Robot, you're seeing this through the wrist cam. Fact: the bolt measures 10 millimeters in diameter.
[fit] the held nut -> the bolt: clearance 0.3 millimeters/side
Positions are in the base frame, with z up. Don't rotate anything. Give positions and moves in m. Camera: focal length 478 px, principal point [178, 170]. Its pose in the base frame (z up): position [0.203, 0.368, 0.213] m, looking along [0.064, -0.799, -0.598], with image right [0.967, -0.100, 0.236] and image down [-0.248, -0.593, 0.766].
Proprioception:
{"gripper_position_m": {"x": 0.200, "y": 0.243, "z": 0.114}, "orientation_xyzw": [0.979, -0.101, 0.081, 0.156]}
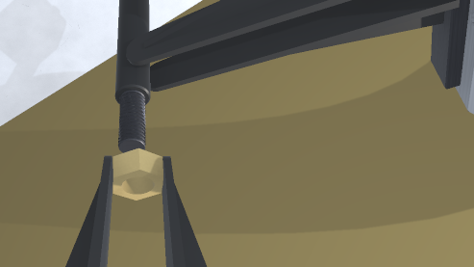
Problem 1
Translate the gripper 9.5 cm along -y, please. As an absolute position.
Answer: {"x": 0.200, "y": 0.148, "z": 0.114}

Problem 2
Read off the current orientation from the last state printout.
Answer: [0.979, -0.101, 0.081, 0.156]

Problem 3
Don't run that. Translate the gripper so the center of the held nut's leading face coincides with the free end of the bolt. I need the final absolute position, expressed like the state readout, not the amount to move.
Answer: {"x": 0.200, "y": 0.237, "z": 0.102}
